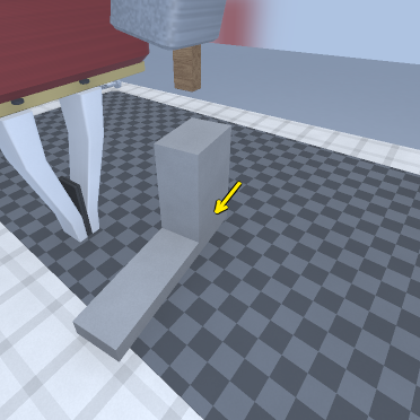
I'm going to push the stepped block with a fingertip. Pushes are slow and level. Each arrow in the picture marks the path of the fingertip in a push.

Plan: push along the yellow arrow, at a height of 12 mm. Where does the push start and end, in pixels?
From [239, 183] to [216, 211]

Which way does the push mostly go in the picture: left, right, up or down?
down

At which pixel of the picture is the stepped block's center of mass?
[186, 203]

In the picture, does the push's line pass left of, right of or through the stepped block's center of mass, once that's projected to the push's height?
Right of it

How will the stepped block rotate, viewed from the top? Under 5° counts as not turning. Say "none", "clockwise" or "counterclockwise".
clockwise
